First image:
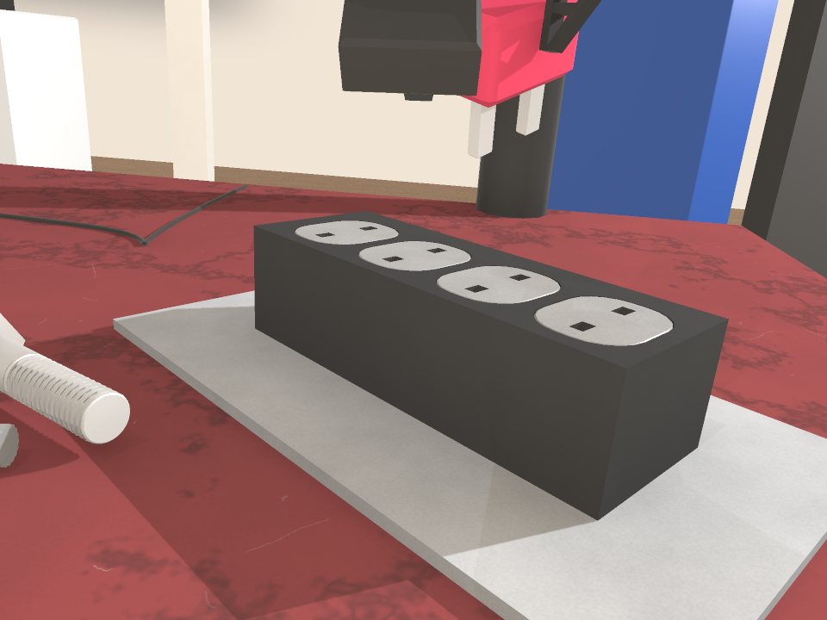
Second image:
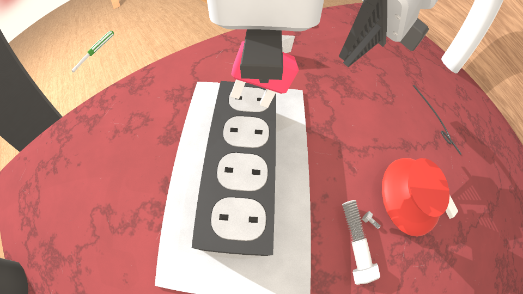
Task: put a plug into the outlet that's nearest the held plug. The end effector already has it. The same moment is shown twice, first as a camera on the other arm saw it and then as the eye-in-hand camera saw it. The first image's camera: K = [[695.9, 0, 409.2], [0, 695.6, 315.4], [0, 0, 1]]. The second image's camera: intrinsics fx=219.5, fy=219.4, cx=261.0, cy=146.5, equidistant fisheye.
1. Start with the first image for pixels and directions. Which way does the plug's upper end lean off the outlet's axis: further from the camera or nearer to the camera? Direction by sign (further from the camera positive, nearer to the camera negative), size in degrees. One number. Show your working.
If it were straight, the plug would be seen about 84° from end-on
It's seen about 64° from end-on
Its upper end leans 84 - 64 = 20° nearer to the camera, so its bottom points further from the camera
Answer: -20
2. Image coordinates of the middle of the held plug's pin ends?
[504, 142]
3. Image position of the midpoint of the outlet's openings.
[498, 282]
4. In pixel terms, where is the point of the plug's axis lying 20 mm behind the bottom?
[510, 77]
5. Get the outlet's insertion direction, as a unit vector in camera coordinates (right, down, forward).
[-0.07, 0.93, 0.35]
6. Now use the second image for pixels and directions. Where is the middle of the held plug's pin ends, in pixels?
[249, 101]
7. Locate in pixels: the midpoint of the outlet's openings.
[246, 130]
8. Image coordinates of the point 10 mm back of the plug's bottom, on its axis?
[254, 90]
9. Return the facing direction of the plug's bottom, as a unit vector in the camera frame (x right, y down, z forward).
[-0.37, 0.62, 0.70]
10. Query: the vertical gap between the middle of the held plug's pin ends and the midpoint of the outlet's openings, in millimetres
44.1
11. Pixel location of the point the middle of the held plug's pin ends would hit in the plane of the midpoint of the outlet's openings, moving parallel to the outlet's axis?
[247, 134]
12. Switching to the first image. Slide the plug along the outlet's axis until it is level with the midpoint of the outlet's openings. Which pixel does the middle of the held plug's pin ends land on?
[488, 280]
